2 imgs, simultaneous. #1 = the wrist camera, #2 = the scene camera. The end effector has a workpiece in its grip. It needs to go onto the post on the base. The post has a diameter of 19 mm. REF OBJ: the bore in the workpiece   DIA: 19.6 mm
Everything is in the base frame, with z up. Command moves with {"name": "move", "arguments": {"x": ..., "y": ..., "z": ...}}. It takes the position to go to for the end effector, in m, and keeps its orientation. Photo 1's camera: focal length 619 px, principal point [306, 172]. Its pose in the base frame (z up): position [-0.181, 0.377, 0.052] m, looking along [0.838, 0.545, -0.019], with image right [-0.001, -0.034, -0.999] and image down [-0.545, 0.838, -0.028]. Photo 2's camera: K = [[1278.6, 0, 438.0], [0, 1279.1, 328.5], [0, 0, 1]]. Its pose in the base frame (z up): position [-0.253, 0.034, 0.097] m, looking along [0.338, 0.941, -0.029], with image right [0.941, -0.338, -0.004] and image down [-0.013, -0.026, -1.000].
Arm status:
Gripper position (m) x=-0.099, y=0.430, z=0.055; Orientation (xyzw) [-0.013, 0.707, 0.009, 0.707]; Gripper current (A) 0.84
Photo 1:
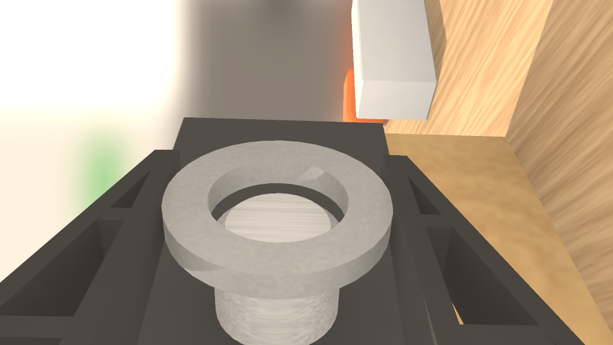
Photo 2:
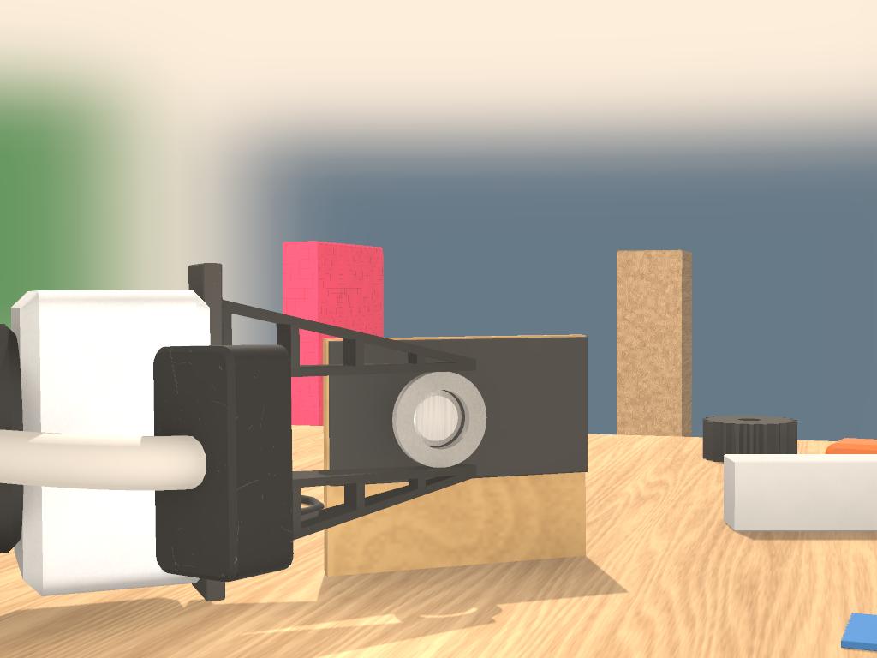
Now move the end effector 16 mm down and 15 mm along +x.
{"name": "move", "arguments": {"x": -0.084, "y": 0.430, "z": 0.039}}
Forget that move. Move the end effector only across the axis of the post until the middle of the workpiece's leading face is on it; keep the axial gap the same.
{"name": "move", "arguments": {"x": -0.099, "y": 0.430, "z": 0.055}}
